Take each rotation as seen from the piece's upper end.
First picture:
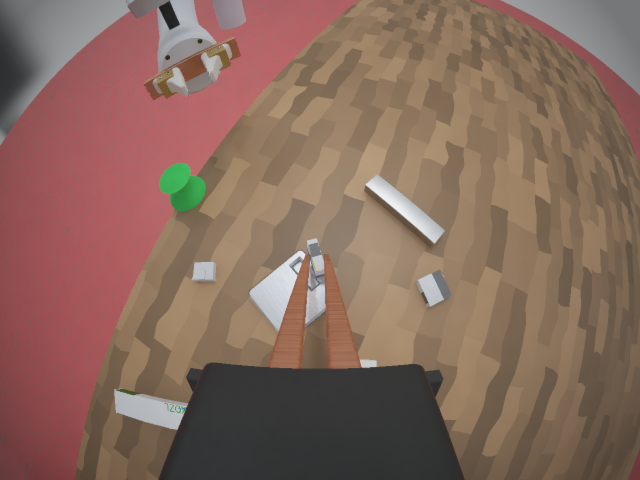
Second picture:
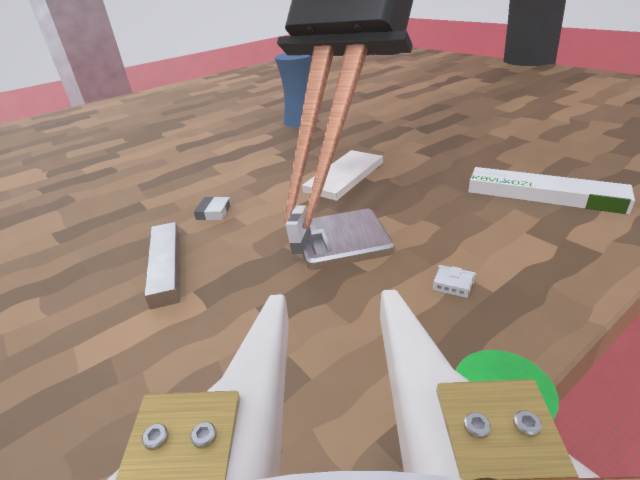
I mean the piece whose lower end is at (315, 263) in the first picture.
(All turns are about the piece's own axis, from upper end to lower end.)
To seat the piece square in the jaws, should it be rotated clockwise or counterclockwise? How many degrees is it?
Clockwise, 17 deg
